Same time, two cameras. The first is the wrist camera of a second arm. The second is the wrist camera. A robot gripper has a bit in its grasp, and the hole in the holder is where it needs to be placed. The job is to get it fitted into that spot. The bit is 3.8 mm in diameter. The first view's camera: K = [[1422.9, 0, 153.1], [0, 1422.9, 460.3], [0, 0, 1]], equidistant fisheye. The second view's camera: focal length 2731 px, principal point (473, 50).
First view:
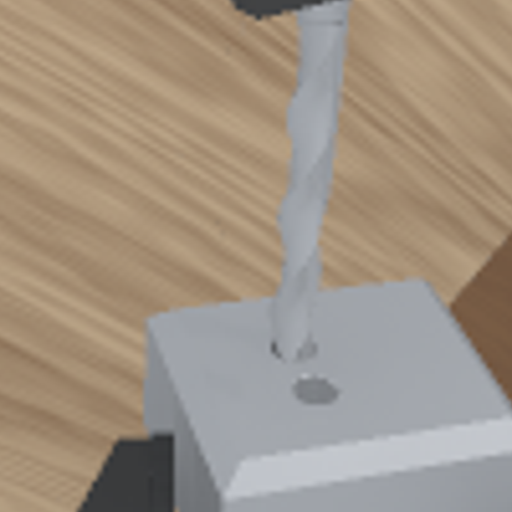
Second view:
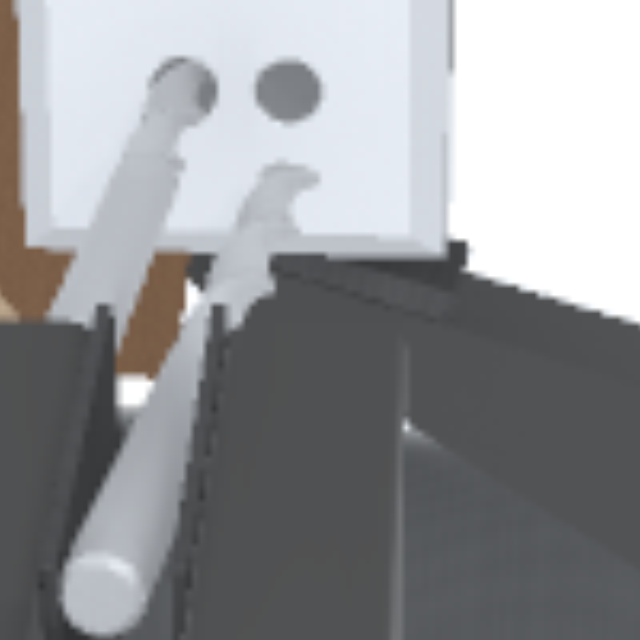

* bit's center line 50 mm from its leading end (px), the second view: (130, 528)
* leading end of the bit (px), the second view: (289, 176)
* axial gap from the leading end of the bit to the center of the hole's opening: 6 mm
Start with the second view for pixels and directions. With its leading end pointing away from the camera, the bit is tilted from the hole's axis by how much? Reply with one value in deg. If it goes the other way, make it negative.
0.6
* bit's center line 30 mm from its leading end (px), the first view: (317, 33)
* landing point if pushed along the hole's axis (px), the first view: (281, 399)
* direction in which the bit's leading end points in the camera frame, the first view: [-0.03, 0.78, 0.63]
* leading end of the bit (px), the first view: (286, 349)
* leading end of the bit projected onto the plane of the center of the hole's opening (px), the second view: (297, 146)
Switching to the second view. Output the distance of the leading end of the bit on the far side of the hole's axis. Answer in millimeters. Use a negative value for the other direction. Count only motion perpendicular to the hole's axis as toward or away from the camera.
3
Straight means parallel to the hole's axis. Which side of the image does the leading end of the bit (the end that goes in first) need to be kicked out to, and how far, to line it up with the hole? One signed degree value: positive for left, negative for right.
3.2°
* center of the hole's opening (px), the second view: (288, 92)
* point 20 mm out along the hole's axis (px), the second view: (256, 200)
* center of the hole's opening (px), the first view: (315, 390)
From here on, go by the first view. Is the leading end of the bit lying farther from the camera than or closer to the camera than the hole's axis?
closer
